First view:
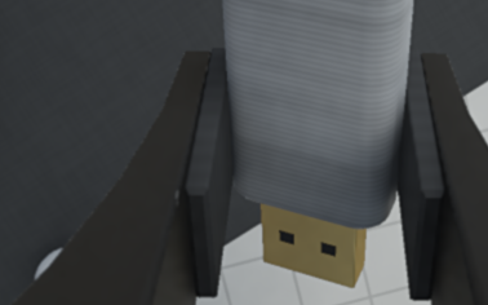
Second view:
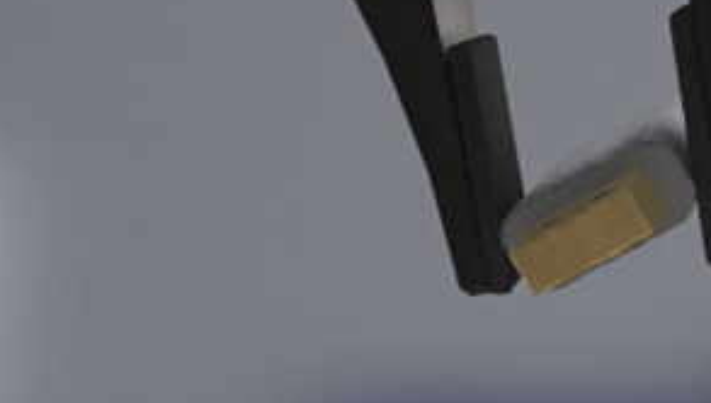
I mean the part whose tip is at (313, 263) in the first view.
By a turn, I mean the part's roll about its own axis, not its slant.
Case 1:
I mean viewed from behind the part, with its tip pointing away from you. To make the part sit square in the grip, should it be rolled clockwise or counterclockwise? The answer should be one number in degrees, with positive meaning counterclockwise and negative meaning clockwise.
20

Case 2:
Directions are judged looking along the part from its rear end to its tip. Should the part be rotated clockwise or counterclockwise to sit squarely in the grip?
Counterclockwise
